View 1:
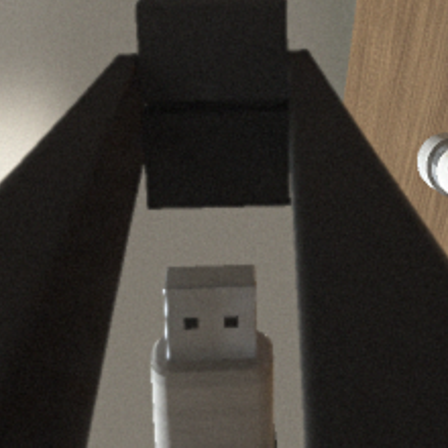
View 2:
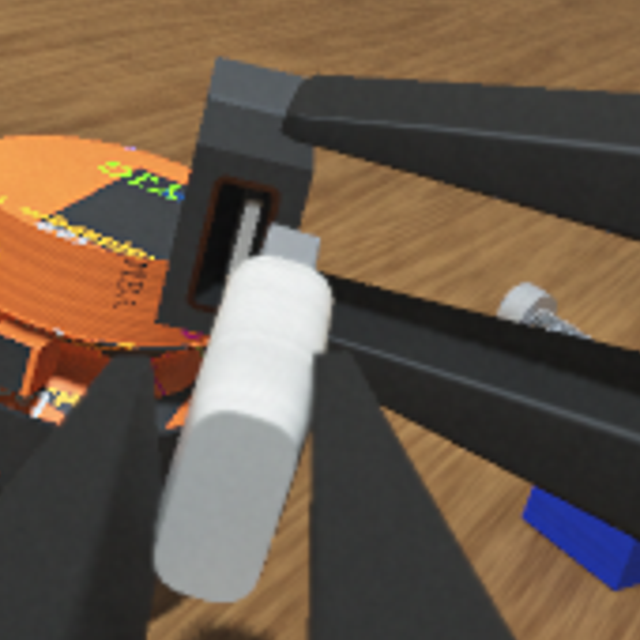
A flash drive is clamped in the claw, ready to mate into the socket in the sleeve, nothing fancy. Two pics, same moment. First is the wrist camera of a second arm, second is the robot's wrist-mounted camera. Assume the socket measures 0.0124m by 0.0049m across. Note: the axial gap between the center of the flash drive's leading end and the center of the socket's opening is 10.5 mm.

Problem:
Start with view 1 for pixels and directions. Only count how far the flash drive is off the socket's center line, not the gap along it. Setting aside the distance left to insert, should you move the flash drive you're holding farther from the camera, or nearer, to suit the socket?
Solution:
Farther

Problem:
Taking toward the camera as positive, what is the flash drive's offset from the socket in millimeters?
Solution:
4.0 mm

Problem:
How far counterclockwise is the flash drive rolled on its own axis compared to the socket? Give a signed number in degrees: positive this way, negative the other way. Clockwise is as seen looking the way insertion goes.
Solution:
-3

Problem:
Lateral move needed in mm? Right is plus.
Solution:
1.9 mm

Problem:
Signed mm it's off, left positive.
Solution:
1.9 mm

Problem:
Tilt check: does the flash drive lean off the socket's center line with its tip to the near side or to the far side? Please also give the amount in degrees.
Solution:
Near side, 4°

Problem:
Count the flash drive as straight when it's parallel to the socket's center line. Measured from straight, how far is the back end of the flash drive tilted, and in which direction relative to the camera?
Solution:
4°, away from the camera

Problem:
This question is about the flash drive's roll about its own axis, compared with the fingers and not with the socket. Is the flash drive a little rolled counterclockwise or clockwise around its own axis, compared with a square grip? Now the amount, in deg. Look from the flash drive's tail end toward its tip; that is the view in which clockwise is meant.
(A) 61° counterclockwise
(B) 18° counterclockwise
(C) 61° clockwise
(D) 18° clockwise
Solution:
D

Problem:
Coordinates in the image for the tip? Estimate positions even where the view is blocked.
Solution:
(210, 275)

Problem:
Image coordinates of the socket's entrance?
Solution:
(221, 187)

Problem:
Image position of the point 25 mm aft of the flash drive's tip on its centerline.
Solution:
(214, 425)

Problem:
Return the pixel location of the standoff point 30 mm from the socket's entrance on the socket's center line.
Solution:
(228, 379)

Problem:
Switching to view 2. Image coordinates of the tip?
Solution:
(276, 291)

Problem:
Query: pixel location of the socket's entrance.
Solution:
(232, 248)

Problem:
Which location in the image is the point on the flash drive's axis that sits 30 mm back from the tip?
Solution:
(235, 464)

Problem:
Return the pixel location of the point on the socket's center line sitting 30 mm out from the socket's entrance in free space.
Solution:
(210, 409)

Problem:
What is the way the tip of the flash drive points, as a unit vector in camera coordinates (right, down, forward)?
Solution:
[0.07, -0.33, 0.94]

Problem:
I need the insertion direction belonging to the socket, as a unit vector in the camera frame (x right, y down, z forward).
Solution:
[0.01, -0.37, 0.93]

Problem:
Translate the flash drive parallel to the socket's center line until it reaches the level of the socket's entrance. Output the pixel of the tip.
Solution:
(280, 243)

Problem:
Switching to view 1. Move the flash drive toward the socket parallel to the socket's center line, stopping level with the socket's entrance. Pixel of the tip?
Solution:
(207, 202)
